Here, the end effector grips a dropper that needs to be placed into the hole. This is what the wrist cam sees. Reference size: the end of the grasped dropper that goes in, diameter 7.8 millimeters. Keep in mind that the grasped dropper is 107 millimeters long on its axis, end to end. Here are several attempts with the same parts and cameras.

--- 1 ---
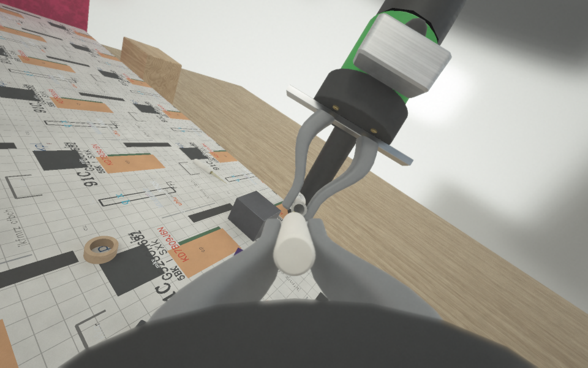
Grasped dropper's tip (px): (294, 212)
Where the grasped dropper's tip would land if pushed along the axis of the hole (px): (294, 211)
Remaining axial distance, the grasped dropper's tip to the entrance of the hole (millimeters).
Unclear from nearly end-on: probably 0 to 5 mm. A side view would help.

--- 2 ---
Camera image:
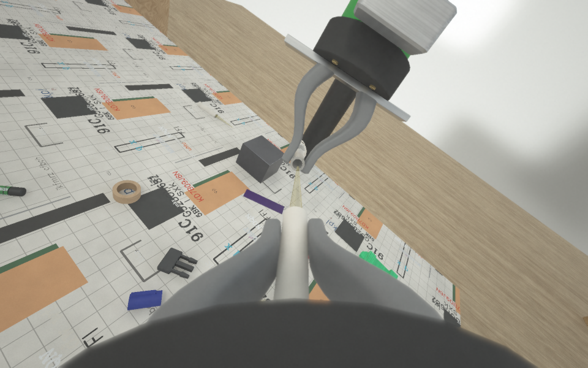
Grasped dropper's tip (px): (297, 167)
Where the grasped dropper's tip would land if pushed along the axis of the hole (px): (297, 160)
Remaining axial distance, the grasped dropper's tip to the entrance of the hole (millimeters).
Unclear from nearly end-on: probably 13 to 33 mm. A side view would help.

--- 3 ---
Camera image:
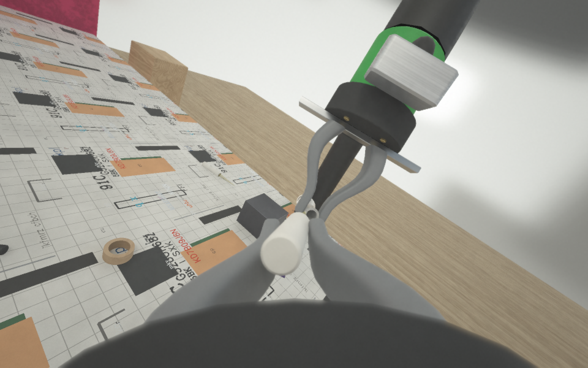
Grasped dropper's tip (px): (304, 212)
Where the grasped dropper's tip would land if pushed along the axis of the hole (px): (304, 210)
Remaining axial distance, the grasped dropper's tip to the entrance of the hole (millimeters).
Unclear from nearly end-on: probably 0 to 15 mm. A side view would help.

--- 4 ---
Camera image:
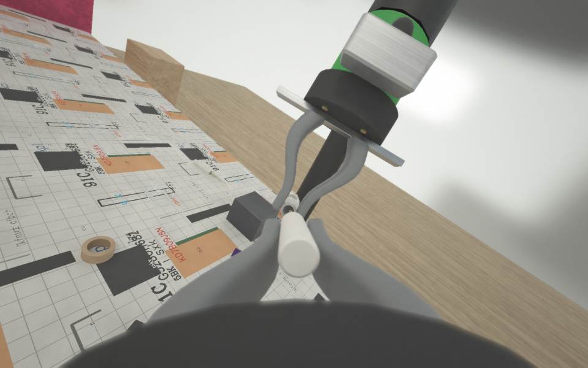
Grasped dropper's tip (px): (290, 211)
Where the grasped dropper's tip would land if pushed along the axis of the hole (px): (290, 210)
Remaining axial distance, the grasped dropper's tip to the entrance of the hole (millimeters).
Unclear from nearly end-on: probably 0 to 4 mm. A side view would help.

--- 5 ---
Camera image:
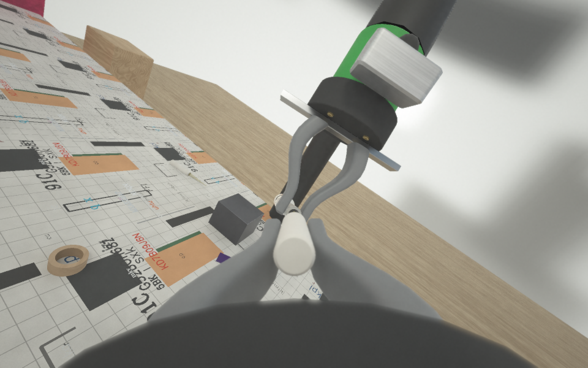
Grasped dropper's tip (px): (294, 212)
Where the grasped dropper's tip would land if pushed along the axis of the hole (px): (293, 211)
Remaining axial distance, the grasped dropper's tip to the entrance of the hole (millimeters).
Unclear from nearly end-on: probably 0 to 5 mm. A side view would help.

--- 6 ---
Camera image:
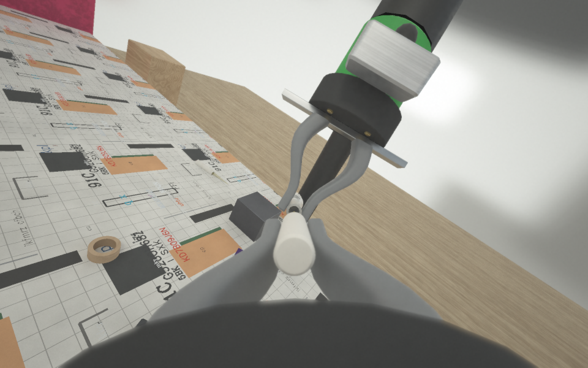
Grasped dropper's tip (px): (294, 212)
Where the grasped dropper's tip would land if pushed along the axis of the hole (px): (294, 211)
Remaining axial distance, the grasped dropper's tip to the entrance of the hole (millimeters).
Unclear from nearly end-on: probably 0 to 8 mm. A side view would help.

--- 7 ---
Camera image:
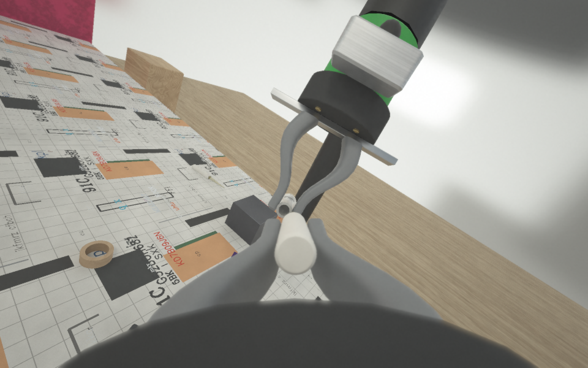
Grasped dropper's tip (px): (293, 212)
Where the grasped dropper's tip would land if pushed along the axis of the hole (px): (293, 212)
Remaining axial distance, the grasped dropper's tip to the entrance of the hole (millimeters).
Unclear from nearly end-on: probably 0 to 6 mm. A side view would help.

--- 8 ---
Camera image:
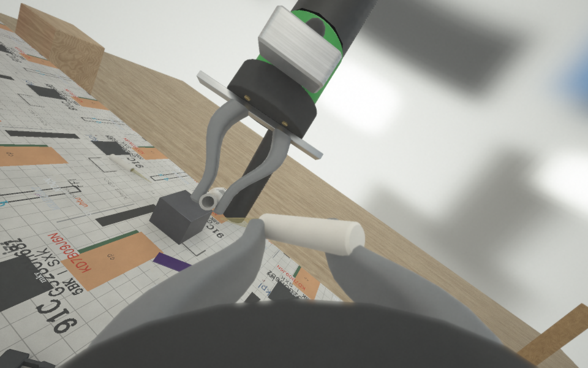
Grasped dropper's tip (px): (221, 218)
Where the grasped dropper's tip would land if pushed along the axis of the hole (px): (222, 216)
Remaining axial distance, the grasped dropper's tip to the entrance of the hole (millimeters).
Unclear from nearly end-on: probably 0 to 15 mm. A side view would help.
